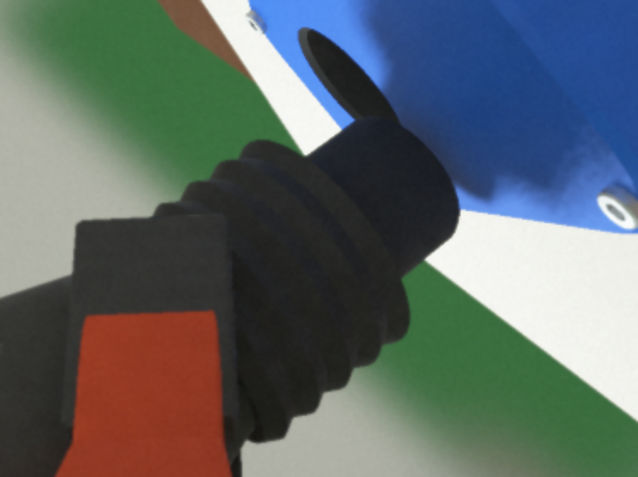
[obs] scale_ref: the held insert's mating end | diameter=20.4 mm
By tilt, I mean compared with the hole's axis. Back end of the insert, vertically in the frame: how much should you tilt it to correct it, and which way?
4°, down
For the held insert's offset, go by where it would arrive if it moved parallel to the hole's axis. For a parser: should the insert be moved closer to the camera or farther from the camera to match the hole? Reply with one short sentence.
It should be moved farther from the camera.
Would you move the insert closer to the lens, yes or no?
No
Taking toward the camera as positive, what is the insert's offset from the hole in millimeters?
6.6 mm
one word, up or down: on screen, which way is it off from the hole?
down
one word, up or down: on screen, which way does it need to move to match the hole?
up
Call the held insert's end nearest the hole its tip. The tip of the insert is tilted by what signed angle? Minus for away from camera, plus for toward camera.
-15°
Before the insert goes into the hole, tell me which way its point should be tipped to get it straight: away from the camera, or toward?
Toward
